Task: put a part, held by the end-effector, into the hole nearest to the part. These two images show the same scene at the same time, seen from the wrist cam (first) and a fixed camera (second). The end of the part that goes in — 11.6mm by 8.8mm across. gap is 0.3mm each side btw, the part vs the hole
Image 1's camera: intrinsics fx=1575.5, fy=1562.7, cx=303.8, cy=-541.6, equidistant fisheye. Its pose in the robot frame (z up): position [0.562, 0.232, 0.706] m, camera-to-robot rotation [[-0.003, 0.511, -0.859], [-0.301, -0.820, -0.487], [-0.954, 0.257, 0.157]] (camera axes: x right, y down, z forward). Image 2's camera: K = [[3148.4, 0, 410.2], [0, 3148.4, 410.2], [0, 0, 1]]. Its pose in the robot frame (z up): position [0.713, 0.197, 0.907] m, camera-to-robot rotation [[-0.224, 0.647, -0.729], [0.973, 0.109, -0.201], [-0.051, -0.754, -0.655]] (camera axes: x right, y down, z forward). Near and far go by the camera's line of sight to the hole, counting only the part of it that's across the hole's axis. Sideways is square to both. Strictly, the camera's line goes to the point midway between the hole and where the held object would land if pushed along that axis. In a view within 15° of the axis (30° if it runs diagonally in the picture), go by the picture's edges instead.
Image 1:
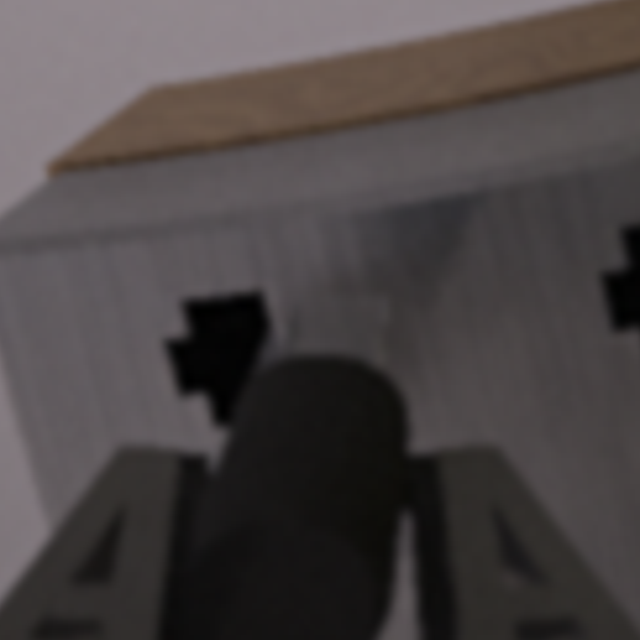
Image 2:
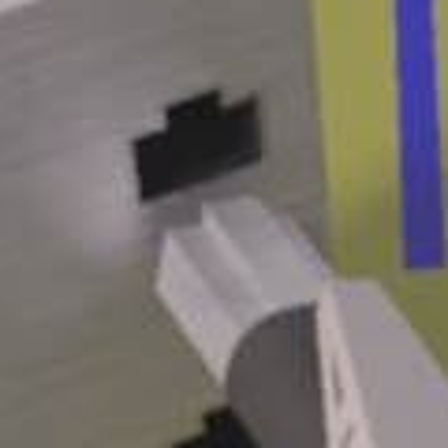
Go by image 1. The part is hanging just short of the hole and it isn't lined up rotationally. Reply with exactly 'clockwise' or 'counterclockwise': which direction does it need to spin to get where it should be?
counterclockwise

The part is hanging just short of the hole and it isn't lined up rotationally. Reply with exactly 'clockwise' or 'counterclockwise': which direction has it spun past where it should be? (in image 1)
clockwise

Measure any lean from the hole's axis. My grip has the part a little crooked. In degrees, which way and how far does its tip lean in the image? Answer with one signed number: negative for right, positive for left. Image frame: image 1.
4°

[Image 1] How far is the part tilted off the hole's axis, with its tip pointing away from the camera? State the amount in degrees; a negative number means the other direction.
+3

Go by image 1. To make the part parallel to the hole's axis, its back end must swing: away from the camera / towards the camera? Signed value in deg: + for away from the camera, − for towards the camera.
+3

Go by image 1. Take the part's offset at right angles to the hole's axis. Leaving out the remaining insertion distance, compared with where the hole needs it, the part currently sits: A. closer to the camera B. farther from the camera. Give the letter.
A

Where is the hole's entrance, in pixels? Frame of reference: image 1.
(238, 360)

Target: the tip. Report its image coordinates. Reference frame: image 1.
(343, 359)

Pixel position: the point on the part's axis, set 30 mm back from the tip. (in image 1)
(300, 542)

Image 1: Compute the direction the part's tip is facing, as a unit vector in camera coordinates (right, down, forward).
[0.11, 0.18, 0.98]

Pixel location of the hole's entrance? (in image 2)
(198, 150)

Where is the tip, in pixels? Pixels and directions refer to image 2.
(219, 247)

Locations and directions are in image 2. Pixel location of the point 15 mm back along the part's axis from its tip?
(295, 353)

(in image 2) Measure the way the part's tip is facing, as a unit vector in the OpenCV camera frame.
[-0.47, -0.63, 0.62]

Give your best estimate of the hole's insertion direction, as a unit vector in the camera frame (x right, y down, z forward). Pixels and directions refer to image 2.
[-0.47, -0.56, 0.68]

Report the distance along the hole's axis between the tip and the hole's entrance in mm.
2 mm

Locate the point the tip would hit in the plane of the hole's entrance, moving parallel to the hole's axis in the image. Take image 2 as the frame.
(206, 233)

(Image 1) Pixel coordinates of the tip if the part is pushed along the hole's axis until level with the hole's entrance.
(349, 347)

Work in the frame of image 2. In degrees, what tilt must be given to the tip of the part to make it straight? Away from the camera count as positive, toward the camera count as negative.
+5°

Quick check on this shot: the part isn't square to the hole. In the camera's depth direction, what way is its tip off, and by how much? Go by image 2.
Toward the camera, 5°
